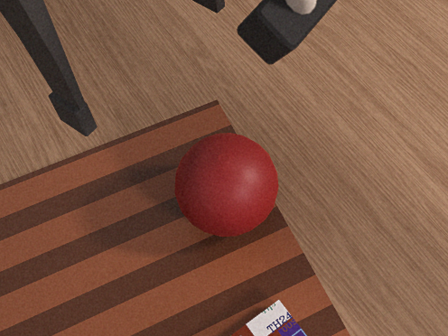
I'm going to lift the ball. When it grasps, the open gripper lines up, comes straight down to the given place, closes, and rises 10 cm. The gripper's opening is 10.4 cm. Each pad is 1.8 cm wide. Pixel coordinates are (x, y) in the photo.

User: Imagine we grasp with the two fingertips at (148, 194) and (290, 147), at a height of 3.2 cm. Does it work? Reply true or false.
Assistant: true
